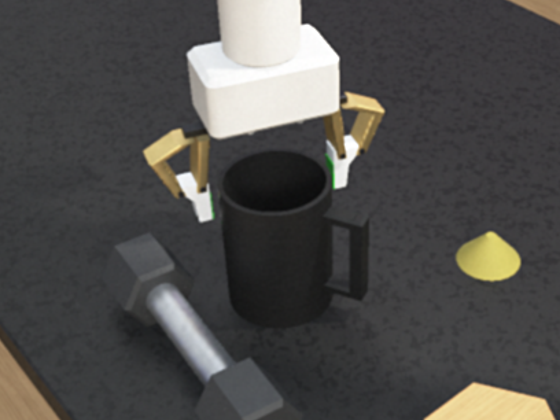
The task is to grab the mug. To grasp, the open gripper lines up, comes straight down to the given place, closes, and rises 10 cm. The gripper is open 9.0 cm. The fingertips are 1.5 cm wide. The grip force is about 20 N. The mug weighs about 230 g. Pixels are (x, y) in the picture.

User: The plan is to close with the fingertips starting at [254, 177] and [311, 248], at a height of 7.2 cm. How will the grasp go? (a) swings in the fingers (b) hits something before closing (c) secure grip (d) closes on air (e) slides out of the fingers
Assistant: c
